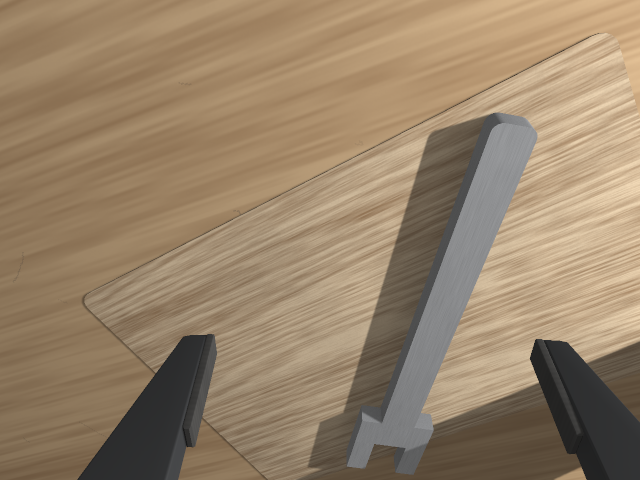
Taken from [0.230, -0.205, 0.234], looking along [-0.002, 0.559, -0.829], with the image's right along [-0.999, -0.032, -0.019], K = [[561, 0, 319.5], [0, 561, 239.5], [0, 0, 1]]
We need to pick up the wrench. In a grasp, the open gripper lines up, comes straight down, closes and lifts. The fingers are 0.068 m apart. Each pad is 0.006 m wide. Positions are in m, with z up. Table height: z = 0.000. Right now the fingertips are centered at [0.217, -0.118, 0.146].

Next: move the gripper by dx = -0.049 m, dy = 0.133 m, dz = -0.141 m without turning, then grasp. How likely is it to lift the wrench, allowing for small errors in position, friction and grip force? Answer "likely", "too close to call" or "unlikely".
likely

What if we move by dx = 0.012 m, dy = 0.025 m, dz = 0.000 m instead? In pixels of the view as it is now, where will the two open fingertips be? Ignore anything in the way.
[172, 417] and [454, 422]
